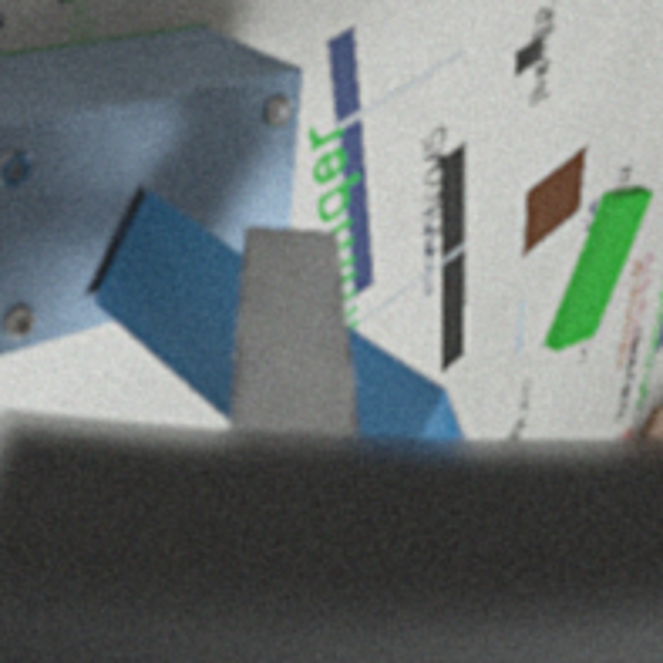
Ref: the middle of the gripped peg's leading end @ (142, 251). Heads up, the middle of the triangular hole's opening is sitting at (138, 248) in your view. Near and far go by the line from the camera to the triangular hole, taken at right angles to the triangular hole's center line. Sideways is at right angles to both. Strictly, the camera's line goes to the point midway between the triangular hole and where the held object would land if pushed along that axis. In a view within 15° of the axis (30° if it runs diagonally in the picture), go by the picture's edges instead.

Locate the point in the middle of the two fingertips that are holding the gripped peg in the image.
(283, 317)
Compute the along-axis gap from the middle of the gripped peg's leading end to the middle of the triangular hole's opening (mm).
1.1
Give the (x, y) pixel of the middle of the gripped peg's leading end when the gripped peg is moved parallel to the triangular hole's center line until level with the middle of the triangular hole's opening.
(138, 248)
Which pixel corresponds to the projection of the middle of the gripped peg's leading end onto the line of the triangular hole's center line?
(142, 251)
